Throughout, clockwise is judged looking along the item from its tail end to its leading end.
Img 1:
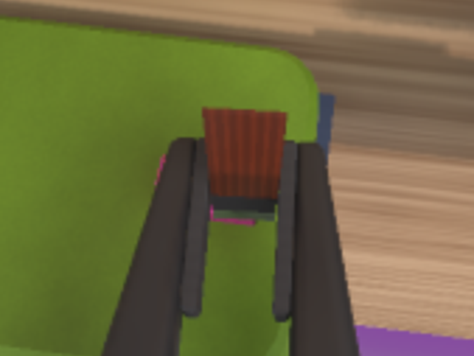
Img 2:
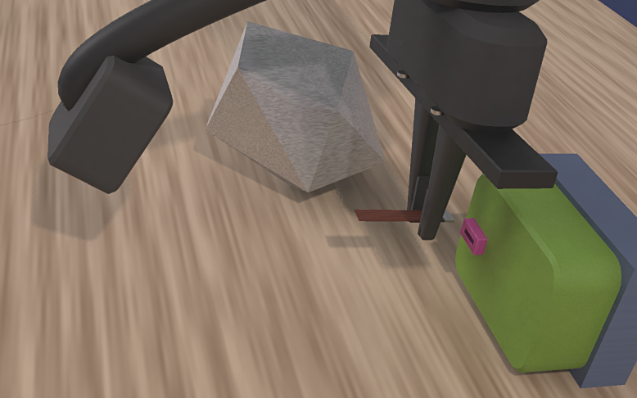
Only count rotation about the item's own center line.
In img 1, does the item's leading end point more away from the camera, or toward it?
Away
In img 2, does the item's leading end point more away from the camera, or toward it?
Away
